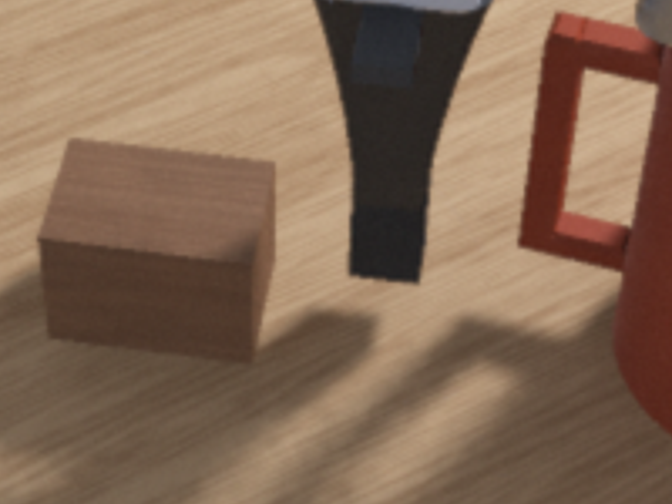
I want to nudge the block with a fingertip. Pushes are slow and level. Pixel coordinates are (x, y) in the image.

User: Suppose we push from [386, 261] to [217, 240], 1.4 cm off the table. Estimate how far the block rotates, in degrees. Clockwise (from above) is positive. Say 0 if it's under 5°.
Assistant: -9
